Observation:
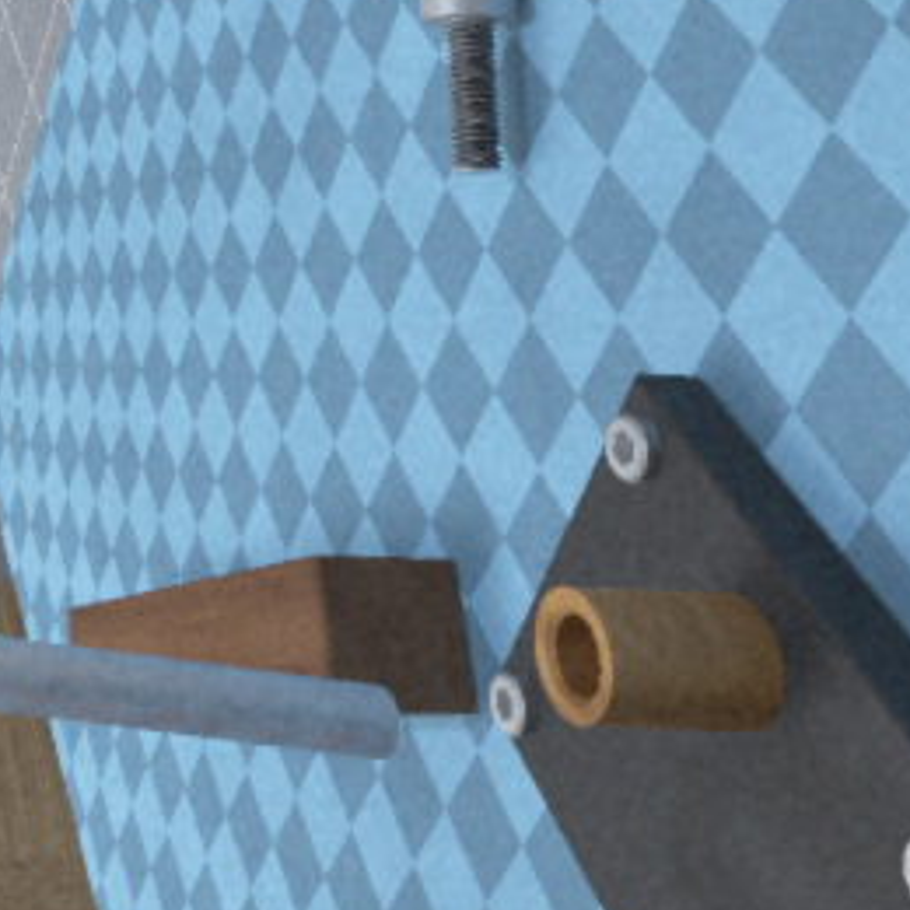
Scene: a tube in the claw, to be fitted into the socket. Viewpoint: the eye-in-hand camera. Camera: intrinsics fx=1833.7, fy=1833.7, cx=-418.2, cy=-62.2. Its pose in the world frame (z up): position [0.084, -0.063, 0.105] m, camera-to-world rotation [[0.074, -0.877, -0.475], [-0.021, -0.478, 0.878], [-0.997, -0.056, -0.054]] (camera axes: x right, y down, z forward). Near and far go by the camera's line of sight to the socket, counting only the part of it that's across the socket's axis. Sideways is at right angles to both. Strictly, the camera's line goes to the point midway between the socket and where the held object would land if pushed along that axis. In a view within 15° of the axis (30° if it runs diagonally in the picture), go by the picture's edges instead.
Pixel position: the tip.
(379, 722)

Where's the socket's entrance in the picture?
(572, 655)

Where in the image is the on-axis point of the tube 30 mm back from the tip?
(75, 683)

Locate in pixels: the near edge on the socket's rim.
(595, 655)

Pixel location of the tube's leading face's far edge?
(360, 720)

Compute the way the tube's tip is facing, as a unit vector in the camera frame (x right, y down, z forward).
[0.98, 0.17, 0.11]

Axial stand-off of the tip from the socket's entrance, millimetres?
19.8 mm

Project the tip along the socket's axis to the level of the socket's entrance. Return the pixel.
(583, 729)

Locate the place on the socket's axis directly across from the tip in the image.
(370, 648)

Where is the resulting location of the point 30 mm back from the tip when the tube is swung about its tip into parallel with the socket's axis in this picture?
(64, 711)

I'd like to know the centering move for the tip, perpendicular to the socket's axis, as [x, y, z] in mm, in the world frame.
[4.1, 5.0, 0.0]

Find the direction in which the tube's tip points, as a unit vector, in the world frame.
[-0.13, 0.00, -0.99]

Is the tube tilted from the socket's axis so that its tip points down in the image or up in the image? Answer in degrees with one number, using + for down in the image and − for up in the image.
+5

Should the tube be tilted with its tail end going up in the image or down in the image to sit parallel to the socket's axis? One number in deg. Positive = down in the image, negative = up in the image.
+5

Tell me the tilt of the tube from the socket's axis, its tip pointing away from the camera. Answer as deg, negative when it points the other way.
+6

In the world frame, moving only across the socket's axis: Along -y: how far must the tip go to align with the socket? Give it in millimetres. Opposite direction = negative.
-5.0

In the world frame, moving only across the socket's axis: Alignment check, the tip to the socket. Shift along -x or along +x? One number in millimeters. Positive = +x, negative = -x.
+4.1
